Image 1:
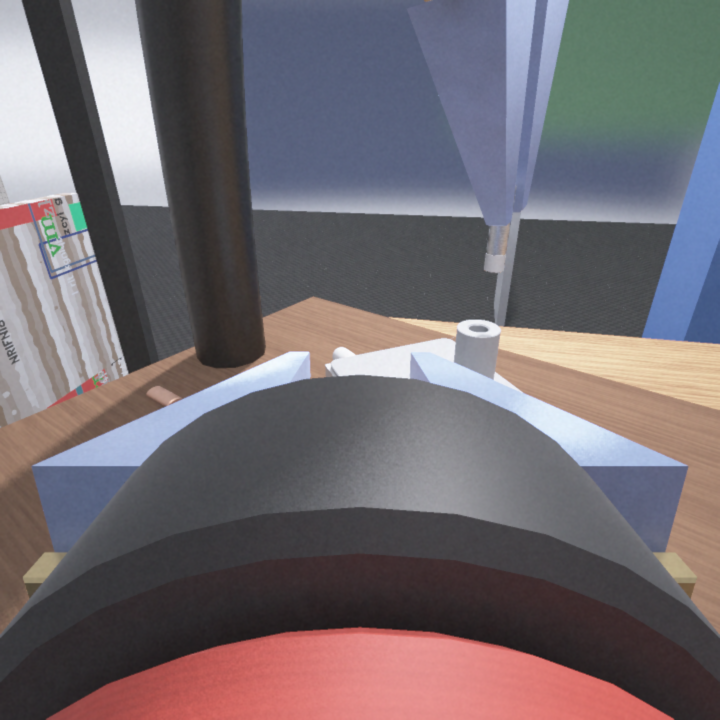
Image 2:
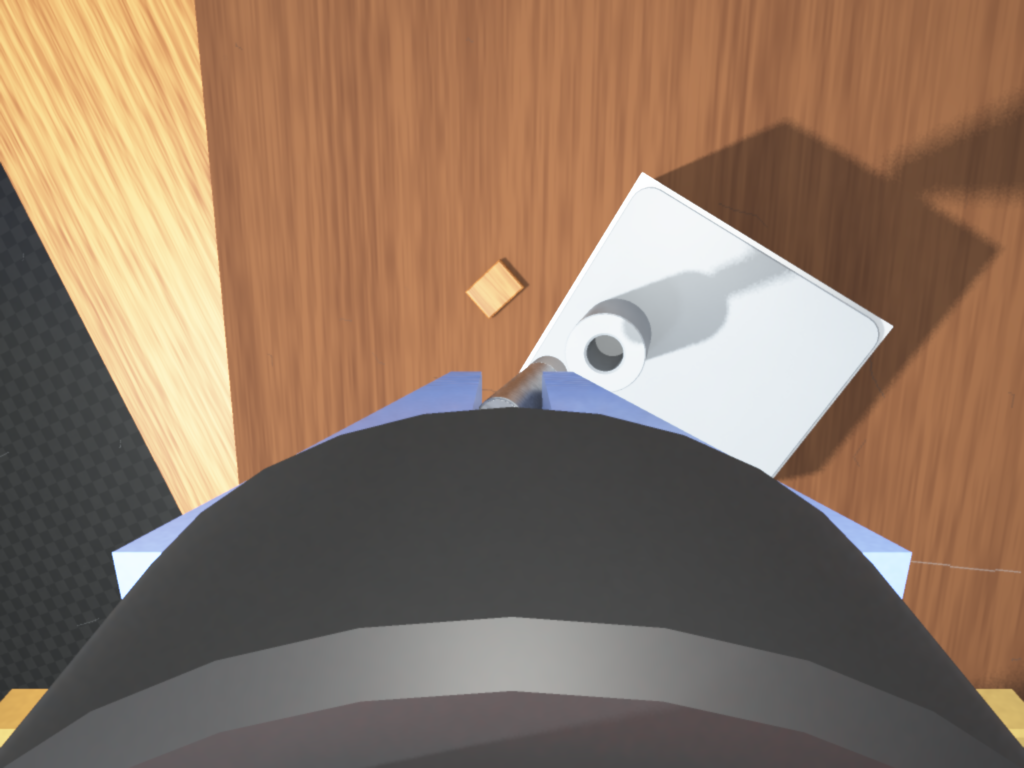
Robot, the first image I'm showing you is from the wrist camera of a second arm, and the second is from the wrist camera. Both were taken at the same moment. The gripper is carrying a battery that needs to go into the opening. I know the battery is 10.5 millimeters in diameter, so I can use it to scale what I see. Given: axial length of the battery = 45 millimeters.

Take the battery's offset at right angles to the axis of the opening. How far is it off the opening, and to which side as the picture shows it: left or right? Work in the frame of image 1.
4.0 mm to the right

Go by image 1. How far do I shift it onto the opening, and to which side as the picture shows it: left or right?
4.0 mm to the left

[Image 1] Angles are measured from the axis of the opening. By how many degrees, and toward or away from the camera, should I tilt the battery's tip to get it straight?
3 degrees, away from the camera.

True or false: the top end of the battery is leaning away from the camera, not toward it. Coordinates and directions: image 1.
True

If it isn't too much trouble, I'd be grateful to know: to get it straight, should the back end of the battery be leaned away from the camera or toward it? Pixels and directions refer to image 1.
Toward

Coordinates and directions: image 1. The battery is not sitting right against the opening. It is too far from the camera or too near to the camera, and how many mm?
Too far from the camera, by 10.6 mm.
